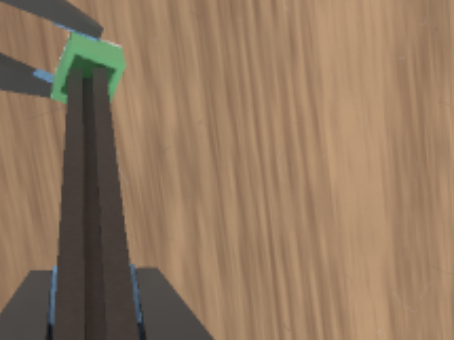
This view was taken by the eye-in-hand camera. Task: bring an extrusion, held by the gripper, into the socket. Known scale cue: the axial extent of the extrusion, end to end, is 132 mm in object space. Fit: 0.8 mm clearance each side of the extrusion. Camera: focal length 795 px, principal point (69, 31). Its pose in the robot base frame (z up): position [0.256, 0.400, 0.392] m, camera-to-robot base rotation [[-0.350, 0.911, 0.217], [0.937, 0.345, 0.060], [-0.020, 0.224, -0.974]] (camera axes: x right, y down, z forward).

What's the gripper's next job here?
Roll the extrusion 22.5° clockwise, as seen from its back end. Then push it straight in.
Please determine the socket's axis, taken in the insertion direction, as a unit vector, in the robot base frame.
[0.02, 0.00, -1.00]
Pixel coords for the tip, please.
(87, 86)
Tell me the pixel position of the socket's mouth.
(88, 81)
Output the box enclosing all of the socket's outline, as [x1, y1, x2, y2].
[60, 55, 115, 108]
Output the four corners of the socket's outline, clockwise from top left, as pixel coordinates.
(75, 55), (115, 70), (100, 108), (60, 93)
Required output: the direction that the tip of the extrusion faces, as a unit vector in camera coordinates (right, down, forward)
[0.01, -0.21, 0.98]
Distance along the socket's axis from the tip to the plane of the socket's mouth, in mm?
4.0 mm
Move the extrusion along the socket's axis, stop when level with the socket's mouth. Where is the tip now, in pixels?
(87, 82)
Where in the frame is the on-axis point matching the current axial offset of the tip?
(88, 85)
